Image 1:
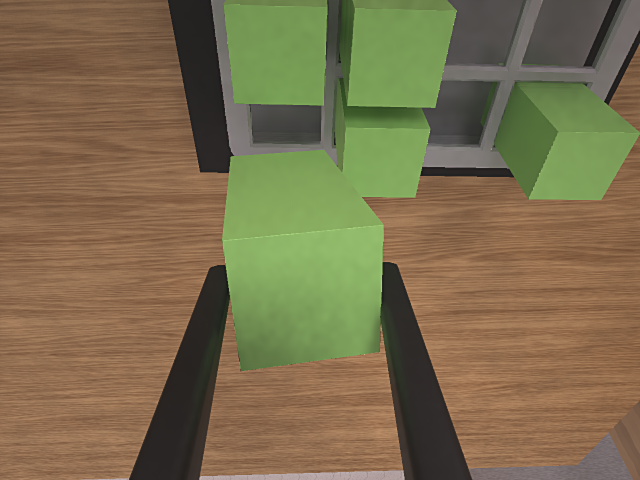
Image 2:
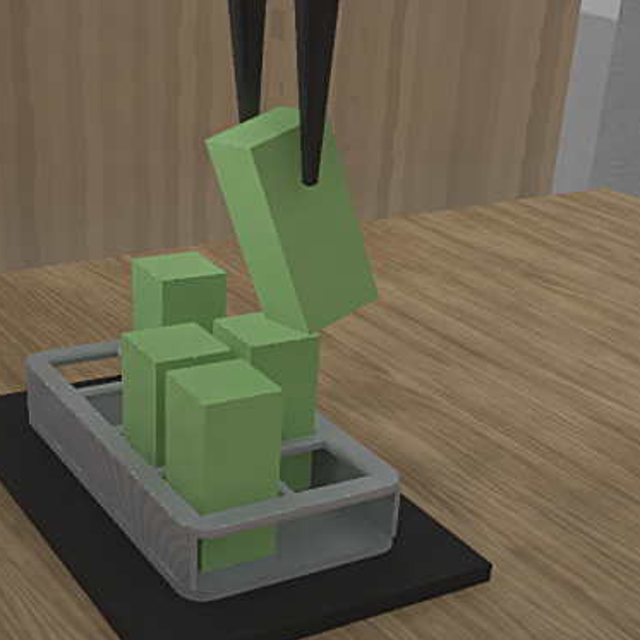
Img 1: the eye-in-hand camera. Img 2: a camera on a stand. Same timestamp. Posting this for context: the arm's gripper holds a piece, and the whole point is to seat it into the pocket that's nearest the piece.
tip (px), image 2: [321, 308]
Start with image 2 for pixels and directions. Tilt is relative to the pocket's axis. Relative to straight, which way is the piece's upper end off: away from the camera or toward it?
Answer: Its upper end is off toward the camera.
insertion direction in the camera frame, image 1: [-0.02, -0.67, 0.74]
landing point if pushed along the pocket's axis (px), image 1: [288, 114]
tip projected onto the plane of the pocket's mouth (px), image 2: [310, 462]
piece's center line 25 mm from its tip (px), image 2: [305, 255]
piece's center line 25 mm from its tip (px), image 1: [287, 218]
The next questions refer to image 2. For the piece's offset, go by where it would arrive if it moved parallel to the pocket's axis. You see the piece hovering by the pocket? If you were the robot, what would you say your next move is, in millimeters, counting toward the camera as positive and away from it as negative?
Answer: +1.2 mm
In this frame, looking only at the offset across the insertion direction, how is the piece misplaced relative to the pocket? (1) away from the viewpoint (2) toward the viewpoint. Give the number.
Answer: 1
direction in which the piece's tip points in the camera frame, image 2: [0.27, 0.81, 0.51]
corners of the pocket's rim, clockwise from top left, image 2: [253, 453], [325, 438], [369, 473], [296, 491]
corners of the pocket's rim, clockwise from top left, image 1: [246, 77], [322, 78], [320, 145], [252, 144]
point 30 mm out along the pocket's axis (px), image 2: [315, 405]
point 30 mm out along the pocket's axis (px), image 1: [283, 141]
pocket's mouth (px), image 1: [285, 113]
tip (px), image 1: [281, 197]
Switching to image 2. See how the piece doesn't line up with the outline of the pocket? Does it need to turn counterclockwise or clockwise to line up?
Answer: clockwise
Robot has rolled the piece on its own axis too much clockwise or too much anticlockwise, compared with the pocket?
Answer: anticlockwise
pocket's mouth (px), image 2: [311, 463]
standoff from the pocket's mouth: 75.6 mm
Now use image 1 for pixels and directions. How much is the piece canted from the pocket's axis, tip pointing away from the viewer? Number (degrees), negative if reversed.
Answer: 19
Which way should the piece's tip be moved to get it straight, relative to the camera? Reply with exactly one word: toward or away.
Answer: toward
